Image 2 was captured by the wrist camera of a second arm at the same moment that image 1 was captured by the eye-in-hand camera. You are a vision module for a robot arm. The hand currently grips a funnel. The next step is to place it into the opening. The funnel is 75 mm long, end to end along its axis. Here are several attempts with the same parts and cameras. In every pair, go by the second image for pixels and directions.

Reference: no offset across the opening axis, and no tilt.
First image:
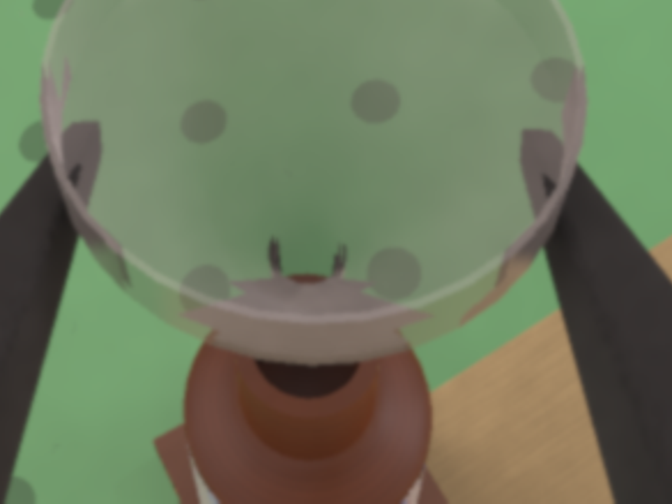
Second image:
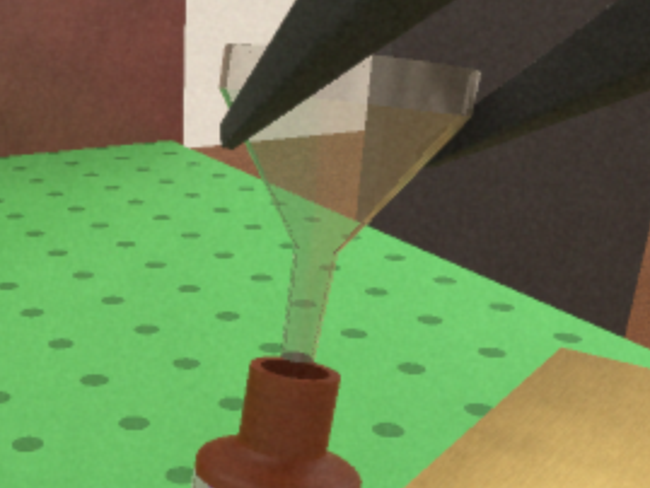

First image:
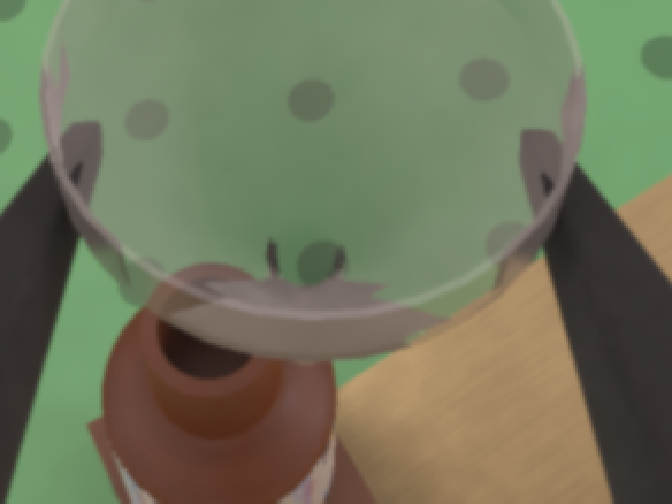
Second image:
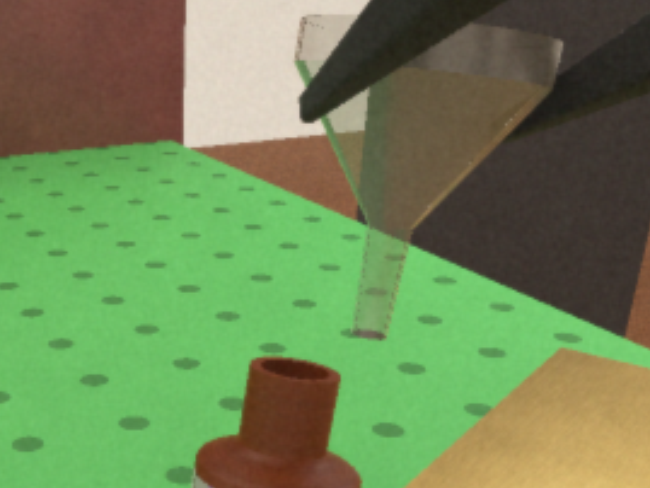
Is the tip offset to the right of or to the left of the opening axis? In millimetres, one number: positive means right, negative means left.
17.0

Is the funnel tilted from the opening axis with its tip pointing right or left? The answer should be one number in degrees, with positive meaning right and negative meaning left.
0
